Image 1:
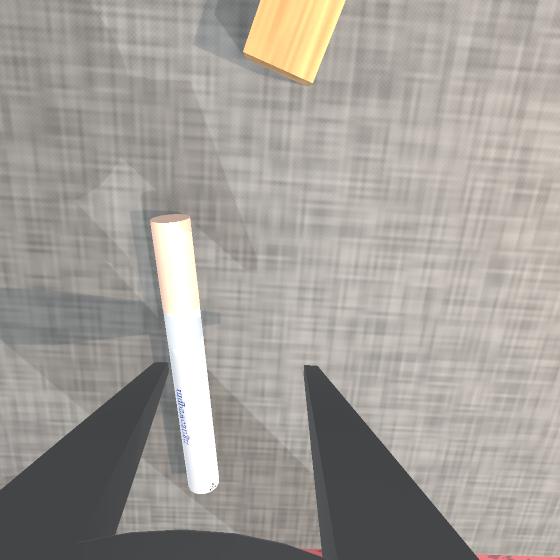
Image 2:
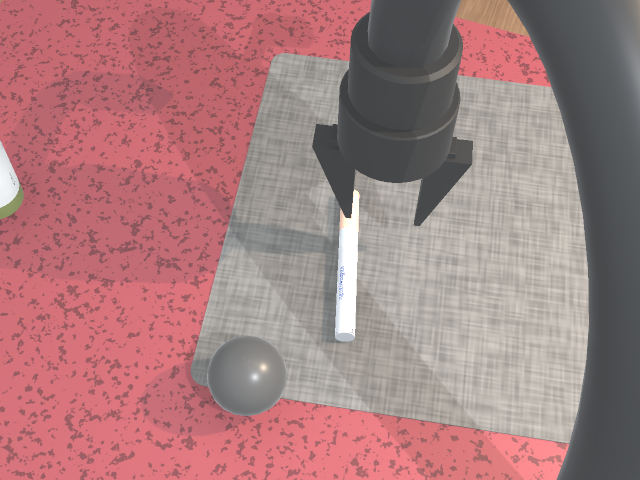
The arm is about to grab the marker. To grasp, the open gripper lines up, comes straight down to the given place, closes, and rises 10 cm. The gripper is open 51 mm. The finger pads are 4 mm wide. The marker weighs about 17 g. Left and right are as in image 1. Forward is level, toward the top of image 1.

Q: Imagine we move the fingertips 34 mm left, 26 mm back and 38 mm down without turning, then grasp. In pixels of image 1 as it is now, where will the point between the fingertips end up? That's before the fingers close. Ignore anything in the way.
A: [172, 372]

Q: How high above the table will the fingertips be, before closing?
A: 6 mm

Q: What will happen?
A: It's held firmly, and lifts cleanly.

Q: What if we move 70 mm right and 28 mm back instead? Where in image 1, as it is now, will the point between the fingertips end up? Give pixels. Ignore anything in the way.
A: [413, 425]

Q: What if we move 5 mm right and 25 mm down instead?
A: [251, 337]

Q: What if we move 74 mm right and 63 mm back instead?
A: [413, 492]

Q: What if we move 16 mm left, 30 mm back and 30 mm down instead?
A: [209, 390]

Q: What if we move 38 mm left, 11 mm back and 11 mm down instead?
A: [145, 379]

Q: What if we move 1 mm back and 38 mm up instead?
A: [227, 438]

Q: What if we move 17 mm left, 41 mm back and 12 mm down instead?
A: [203, 436]

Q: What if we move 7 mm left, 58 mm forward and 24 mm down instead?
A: [216, 204]
